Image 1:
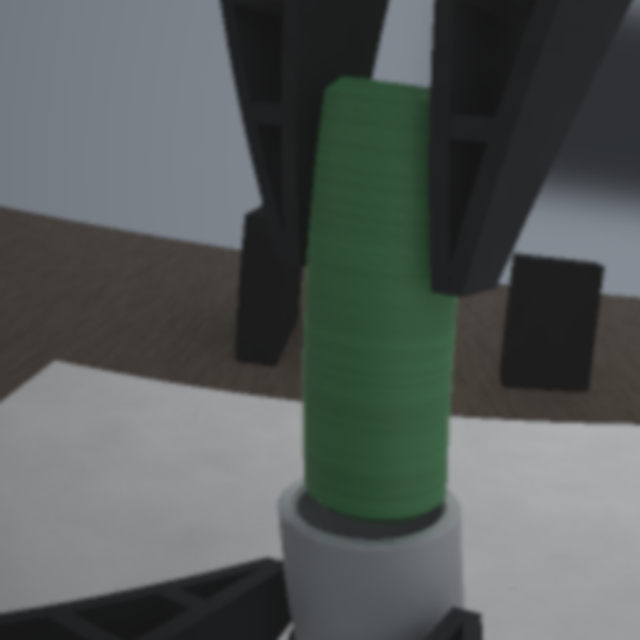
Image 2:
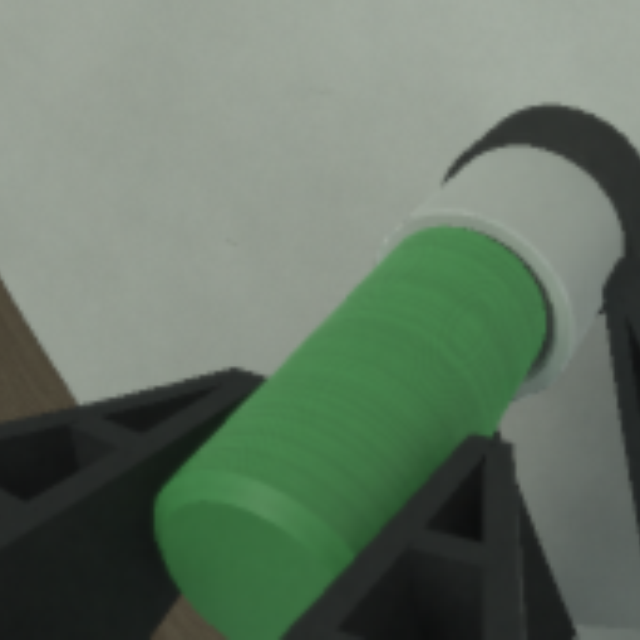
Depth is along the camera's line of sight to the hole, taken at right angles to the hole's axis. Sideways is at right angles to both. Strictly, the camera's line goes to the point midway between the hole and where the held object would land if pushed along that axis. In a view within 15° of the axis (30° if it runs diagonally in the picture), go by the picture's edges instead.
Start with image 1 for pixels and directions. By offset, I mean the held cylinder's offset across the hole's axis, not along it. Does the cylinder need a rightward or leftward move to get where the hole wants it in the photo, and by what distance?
Leftward, 1 mm
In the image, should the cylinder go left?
Yes
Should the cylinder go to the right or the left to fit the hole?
It should go to the left.
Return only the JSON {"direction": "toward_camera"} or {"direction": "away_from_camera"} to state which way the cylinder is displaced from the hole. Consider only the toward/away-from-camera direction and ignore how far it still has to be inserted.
{"direction": "away_from_camera"}
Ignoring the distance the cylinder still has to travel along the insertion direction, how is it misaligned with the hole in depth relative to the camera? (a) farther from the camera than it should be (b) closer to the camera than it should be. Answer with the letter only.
a
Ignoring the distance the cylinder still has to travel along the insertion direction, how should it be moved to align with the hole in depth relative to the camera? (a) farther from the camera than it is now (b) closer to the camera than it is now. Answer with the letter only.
b
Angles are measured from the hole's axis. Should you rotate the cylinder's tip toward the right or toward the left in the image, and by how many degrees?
Toward the right, 2°
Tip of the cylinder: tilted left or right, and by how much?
Left by 2°
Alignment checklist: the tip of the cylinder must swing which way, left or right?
right
